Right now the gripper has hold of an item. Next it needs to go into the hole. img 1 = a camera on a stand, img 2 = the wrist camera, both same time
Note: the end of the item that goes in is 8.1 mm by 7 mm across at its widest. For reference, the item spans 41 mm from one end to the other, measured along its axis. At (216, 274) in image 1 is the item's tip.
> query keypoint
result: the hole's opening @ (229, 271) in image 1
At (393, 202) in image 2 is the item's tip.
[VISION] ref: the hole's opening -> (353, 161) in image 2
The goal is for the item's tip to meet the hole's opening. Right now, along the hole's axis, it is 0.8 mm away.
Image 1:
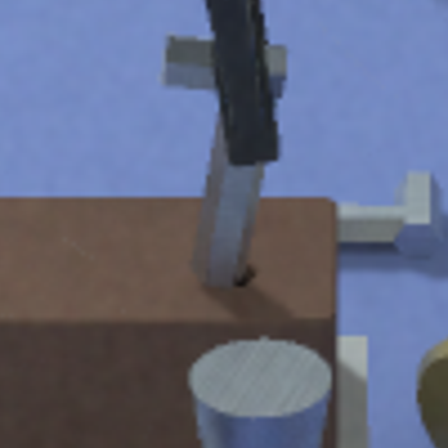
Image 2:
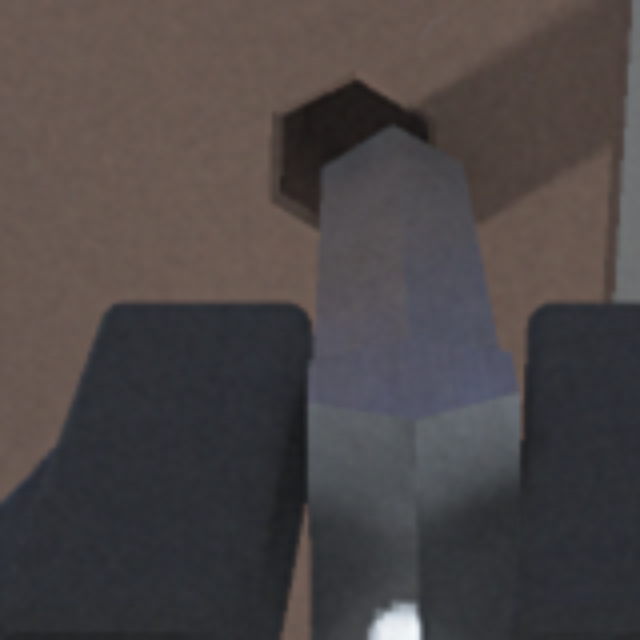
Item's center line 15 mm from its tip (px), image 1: (231, 193)
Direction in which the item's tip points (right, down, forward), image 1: [-0.15, 0.75, 0.65]
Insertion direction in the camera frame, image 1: [0.02, 0.82, 0.57]
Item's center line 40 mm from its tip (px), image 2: (416, 527)
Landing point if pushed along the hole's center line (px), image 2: (394, 196)
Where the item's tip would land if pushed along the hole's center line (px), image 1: (216, 279)

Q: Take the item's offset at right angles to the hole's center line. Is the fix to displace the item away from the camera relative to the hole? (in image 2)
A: No

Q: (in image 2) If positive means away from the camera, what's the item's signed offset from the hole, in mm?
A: +1 mm

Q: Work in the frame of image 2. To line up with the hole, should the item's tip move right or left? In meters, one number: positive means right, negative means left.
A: -0.002

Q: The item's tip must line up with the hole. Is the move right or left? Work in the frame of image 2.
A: Left

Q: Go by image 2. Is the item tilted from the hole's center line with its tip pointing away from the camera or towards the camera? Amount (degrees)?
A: Away, 10°

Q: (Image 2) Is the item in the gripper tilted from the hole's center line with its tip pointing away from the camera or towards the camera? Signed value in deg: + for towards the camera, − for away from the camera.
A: -10

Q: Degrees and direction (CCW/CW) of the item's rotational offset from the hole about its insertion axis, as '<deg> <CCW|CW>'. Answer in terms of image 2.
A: 3 CCW

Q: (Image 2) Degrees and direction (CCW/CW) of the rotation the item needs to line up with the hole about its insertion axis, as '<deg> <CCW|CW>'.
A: 3 CW

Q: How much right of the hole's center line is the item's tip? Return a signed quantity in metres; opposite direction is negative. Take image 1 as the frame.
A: -0.002

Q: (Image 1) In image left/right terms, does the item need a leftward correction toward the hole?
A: No
